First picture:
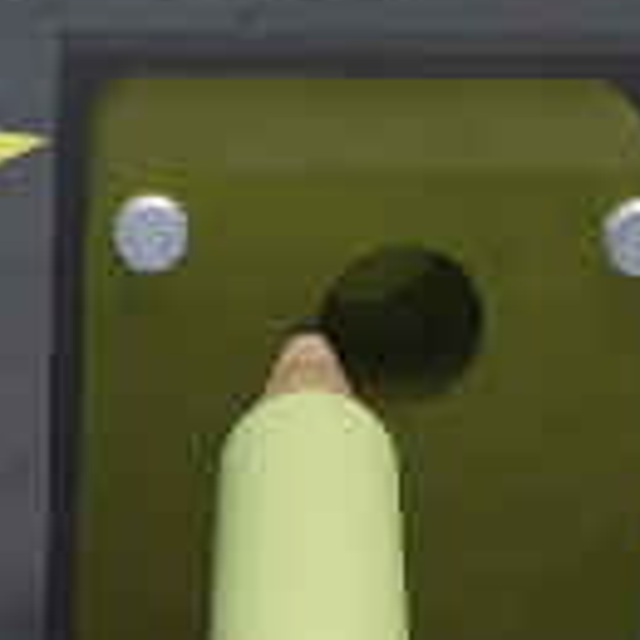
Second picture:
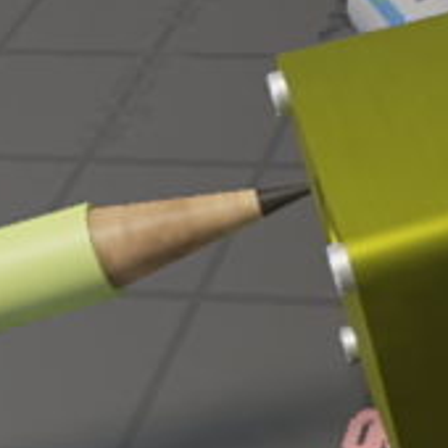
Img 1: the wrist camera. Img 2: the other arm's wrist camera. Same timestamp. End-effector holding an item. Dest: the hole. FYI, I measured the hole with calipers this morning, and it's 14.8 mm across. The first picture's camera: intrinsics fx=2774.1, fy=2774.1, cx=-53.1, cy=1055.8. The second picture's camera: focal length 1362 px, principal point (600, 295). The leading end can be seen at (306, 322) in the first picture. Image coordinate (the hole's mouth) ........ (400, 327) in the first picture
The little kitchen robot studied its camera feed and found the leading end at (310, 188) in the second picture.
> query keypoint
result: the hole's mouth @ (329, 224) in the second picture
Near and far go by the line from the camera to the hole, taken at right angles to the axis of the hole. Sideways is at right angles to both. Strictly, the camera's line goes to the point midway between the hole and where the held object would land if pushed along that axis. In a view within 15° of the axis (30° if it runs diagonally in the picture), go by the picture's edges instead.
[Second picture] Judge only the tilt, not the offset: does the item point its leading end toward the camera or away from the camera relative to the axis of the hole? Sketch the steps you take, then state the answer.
If it were straight, the item would be seen about 88° from end-on
It's seen about 95° from end-on
Its rear end leans 95 - 88 = 7° away from the camera, so its leading end points toward the camera
Final answer: toward
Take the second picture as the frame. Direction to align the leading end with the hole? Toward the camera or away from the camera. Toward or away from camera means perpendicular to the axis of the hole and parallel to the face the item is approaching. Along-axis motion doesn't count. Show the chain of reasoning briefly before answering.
The second picture: leading end at (310, 188), hole at (329, 224)
The first picture: leading end at (306, 322), hole at (400, 327)
Let g be the gap along the axis, d the offset away from the second picture's camera, and s the offset downward in the second picture
s ≈ -5.7 mm
In the second picture it looks 1.2 mm out along the axis: 1.0 g + 0.04 d = 1.2
In the first picture it looks -7.4 mm across the axis (right is positive): -0.97 d + 0.24 s = -7.4
Solving: g = 1.0 mm, d = 6.2 mm
Final answer: toward
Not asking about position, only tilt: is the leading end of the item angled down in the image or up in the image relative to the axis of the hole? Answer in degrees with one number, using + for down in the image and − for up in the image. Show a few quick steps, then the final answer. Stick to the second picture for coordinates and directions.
Leading end at (310, 188)
30 mm back along its center line: (109, 248)
If it were straight, that would be at (104, 245)
The difference has a component of 3.8 px down in the image
At about 7.01 px/mm, that's 3.8 / 7.01 = 0.5 mm
Its rear end leans asin(0.5 / 30) = 1° that way, so its leading end points up in the image
Final answer: -1
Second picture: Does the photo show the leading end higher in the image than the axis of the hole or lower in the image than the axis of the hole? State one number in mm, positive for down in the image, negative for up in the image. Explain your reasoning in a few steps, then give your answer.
Leading end at (310, 188), hole at (329, 224)
Gap along the axis ≈ 1.0 mm
Pushed straight in, it lands at (316, 186)
Its miss has a component of 39.5 px up in the image
Scale that way ≈ 6.92 px/mm
Offset = 39.5 / 6.92 = 5.7 mm
Final answer: -5.7
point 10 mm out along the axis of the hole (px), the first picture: (413, 364)
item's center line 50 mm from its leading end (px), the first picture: (308, 588)
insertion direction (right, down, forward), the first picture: [0.02, -0.54, 0.84]
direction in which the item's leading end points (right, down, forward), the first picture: [0.10, -0.61, 0.79]
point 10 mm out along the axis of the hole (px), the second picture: (260, 243)
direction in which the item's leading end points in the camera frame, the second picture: [0.95, -0.30, 0.09]
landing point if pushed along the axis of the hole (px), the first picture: (306, 319)
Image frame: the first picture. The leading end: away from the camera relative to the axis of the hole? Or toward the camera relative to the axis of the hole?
toward
